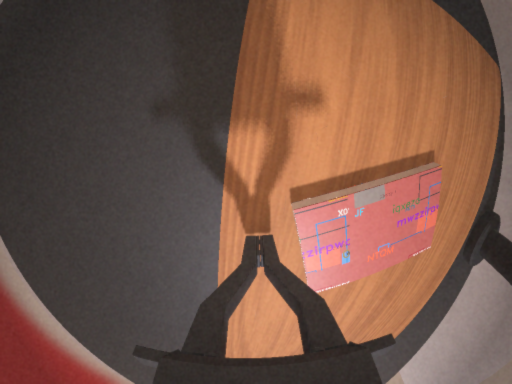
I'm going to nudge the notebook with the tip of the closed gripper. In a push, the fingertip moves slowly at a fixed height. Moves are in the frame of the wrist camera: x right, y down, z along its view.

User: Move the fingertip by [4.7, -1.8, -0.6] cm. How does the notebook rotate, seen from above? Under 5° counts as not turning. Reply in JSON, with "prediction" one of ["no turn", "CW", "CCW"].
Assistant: {"prediction": "CW"}

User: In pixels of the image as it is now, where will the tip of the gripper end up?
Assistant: [325, 217]

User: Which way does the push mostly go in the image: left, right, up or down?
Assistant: right

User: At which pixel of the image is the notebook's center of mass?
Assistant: [378, 230]

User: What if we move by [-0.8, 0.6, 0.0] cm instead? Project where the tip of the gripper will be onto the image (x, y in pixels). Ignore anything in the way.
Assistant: [248, 249]

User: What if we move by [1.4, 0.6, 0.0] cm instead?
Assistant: [278, 248]
